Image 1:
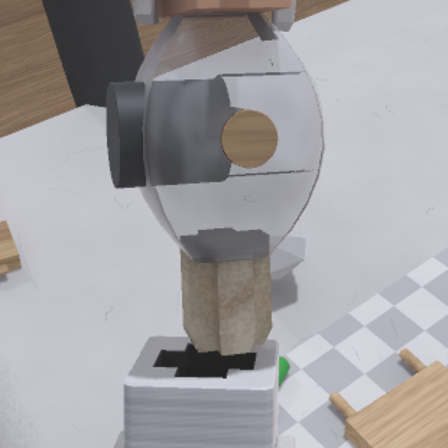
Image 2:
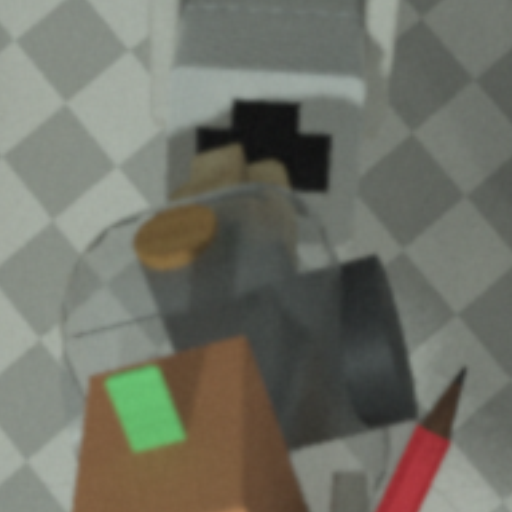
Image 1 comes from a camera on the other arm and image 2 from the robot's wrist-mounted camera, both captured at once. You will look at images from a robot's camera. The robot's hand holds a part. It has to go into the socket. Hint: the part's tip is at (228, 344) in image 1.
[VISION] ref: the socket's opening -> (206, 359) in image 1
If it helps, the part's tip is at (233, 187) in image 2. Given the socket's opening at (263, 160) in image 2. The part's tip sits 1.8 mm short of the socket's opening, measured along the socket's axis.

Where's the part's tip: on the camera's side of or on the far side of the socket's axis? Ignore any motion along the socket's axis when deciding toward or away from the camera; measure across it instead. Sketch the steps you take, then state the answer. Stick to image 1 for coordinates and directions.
Image 1: tip at (228, 344), socket at (206, 359)
Image 2: tip at (233, 187), socket at (263, 160)
Let g be the gap along the axis, d the offset away from image 1's camera, and s the offset to the right in image 1
s ≈ 3.9 mm
In image 1 it looks 2.6 mm out along the axis: 0.94 g + 0.34 d = 2.6
In image 2 it looks 3.8 mm out along the axis: 0.49 g + 0.86 d + 0.11 s = 3.8
Solving: g = 1.7 mm, d = 3.0 mm
So: Far side
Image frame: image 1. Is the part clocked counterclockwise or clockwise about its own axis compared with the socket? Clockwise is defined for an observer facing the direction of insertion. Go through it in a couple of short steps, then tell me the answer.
Across its tip, its midline runs from (195, 348) to (259, 341)
Matched to the socket, that would run from (195, 345) to (260, 344)
So it's rolled about 19° counterclockwise
So: Counterclockwise
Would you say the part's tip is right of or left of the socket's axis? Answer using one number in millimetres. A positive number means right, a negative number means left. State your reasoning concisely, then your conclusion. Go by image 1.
Tip at (228, 344), socket at (206, 359)
Gap along the axis ≈ 1.8 mm
Pushed straight in, it lands at (228, 354)
Its miss has a component of 21.9 px right
Scale that way ≈ 5.55 px/mm
Offset = 21.9 / 5.55 = 3.9 mm
So: 3.9
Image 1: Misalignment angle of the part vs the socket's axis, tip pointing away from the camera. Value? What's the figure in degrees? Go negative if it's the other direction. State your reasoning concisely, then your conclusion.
If it were straight, the part would be seen about 71° from end-on
It's seen about 73° from end-on
Its tail end leans 73 - 71 = 2° away from the camera, so its tip points towards the camera
So: -2
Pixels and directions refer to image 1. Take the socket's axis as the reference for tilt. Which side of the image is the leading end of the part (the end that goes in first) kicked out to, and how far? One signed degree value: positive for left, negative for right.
-3°
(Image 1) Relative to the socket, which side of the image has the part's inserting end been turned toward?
Right
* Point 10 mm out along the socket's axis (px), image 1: (206, 305)
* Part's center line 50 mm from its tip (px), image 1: (218, 69)
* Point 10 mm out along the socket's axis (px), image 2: (259, 199)
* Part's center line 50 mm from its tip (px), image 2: (227, 443)
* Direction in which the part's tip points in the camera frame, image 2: [-0.06, -0.41, 0.91]
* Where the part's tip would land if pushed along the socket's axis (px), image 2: (234, 180)
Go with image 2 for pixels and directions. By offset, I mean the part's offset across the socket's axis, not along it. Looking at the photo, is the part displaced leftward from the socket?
Yes
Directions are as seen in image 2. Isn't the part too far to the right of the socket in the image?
No
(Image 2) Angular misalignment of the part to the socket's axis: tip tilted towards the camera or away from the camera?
Towards
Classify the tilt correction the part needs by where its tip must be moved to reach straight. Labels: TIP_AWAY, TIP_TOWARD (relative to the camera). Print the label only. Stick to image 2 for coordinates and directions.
TIP_AWAY
